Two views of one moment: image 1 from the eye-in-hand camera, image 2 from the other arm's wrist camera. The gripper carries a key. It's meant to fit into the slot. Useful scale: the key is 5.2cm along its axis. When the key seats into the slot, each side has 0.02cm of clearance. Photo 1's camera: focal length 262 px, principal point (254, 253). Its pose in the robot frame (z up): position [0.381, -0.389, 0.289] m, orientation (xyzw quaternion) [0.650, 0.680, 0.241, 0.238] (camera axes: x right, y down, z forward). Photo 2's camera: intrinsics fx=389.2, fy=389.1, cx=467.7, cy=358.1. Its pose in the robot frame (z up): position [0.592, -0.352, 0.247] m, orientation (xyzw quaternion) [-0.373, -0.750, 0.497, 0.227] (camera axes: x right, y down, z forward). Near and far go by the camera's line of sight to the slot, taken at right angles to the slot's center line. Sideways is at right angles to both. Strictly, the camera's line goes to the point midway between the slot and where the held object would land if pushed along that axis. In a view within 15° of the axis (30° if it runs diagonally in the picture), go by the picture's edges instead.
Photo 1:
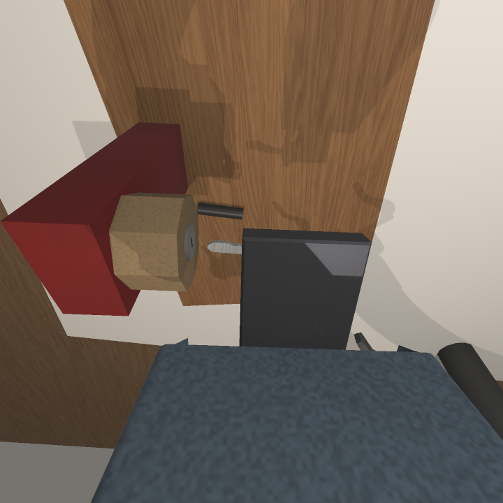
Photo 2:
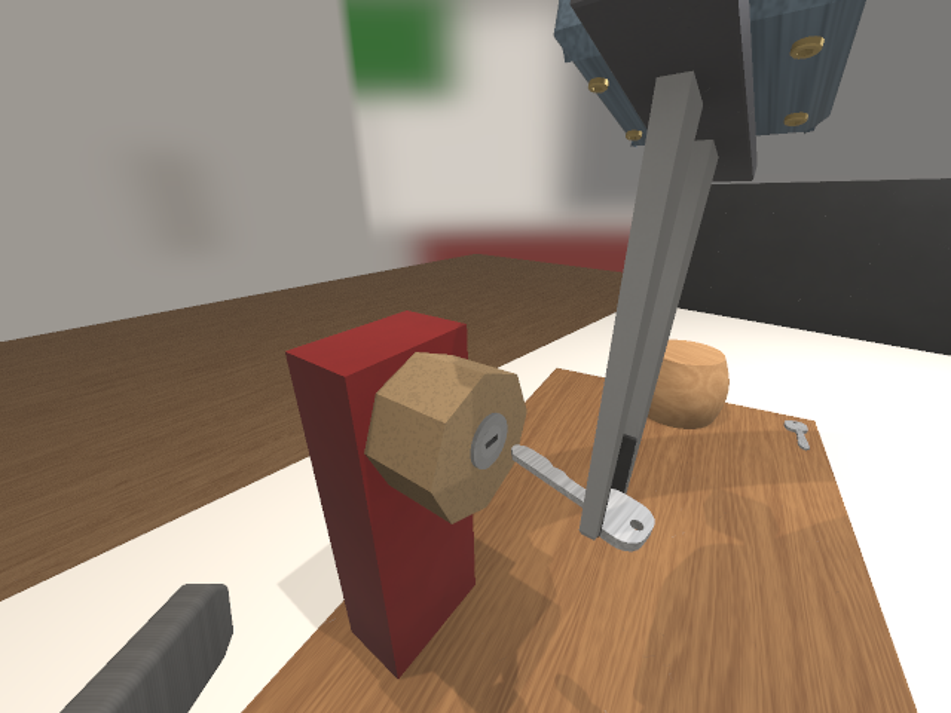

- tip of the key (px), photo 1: (207, 245)
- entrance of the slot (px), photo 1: (191, 242)
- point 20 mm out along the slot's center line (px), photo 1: (222, 243)
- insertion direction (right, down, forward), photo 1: [-1.00, -0.04, -0.02]
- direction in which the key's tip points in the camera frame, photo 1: [-0.98, -0.08, -0.18]
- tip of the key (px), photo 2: (513, 448)
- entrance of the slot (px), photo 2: (491, 441)
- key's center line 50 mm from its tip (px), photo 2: (639, 532)
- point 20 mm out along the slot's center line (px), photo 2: (535, 460)
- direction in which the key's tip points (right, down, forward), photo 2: [-0.69, -0.36, 0.62]
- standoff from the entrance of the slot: 11 mm
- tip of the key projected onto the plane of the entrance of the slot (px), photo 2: (490, 438)
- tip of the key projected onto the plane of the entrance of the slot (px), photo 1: (191, 244)

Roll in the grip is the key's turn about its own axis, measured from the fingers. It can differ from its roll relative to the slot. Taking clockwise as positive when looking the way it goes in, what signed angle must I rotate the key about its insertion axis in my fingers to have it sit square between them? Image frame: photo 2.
14.1°

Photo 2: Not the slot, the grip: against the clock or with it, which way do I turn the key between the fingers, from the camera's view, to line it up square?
with

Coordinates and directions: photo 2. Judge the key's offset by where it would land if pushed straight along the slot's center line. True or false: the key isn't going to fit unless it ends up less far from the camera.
False

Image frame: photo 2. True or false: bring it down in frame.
True

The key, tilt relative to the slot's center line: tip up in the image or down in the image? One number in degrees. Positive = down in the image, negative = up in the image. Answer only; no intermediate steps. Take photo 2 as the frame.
-9.5

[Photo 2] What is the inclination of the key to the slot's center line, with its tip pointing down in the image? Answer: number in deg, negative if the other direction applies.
-9.5
